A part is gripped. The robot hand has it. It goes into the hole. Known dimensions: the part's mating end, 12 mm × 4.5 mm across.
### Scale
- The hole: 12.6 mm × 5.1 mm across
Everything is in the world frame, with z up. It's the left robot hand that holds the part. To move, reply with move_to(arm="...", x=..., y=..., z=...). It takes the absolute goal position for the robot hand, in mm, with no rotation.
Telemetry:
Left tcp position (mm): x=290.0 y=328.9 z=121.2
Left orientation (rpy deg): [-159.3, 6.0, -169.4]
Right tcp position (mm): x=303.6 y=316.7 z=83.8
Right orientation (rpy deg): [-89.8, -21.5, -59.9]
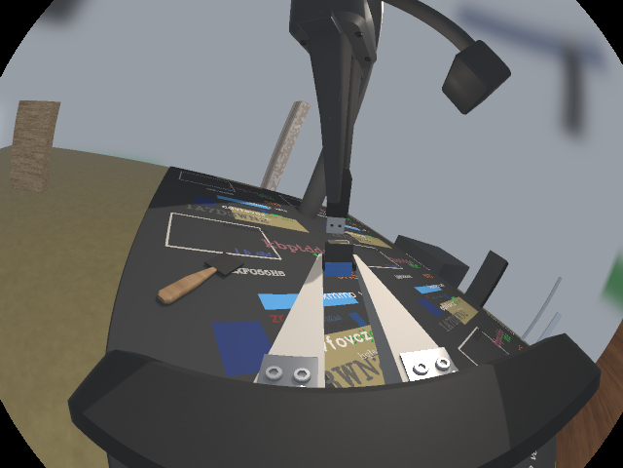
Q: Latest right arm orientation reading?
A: [-89.8, -21.5, -59.9]

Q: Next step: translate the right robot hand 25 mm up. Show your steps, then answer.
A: Now at x=303.6 y=316.7 z=83.8
Move by x=0.0 y=0.0 z=25.0
x: 303.6 + 0.0 = 303.6
y: 316.7 + 0.0 = 316.7
z: 83.8 + 25.0 = 108.8
Answer: move_to(arm="right", x=303.6, y=316.7, z=108.8)
